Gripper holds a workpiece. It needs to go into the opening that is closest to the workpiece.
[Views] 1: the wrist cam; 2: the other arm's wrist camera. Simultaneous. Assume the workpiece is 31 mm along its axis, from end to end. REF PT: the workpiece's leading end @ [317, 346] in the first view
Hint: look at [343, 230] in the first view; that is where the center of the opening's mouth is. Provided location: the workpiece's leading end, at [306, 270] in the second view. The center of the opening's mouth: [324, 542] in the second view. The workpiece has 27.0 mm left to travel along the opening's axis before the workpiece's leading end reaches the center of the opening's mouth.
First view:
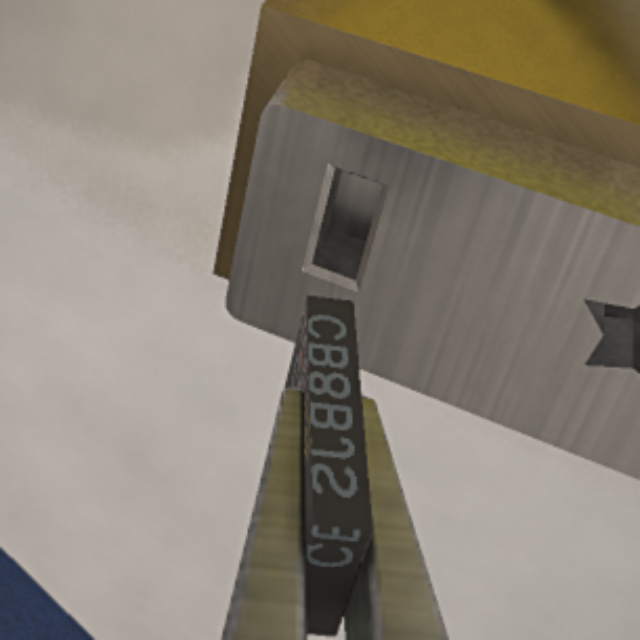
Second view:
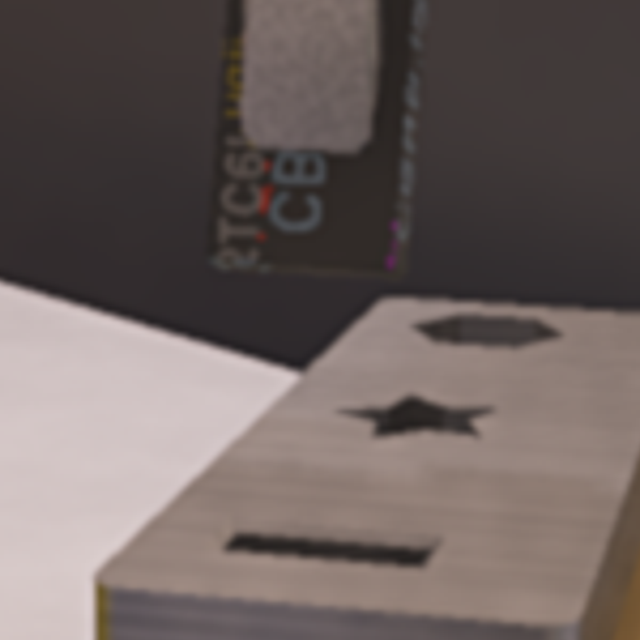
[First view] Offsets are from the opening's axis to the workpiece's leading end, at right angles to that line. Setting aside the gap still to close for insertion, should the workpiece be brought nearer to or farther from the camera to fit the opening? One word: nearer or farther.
farther
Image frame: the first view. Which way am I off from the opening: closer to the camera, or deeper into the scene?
Closer to the camera.
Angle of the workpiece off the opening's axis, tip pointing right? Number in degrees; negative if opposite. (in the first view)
-19
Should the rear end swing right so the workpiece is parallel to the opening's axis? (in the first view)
no
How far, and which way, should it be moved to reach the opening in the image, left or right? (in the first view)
2.9 mm left
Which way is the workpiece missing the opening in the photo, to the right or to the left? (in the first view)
It's missing it to the right.
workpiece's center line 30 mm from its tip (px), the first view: [325, 573]
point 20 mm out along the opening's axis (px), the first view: [306, 316]
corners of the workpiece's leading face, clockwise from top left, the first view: [307, 292], [353, 298], [326, 396], [282, 391]
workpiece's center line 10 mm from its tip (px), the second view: [314, 169]
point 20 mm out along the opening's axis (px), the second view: [325, 348]
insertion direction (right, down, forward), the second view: [-0.03, 0.96, 0.28]
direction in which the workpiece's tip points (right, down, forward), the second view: [-0.08, 1.00, -0.04]
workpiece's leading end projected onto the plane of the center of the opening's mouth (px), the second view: [305, 530]
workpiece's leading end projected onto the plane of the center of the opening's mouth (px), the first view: [366, 223]
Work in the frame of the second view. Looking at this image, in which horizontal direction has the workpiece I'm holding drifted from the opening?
To the left.
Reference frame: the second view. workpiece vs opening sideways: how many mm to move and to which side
1.9 mm, right
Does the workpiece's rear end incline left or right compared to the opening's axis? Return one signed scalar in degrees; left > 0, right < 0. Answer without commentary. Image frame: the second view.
-4
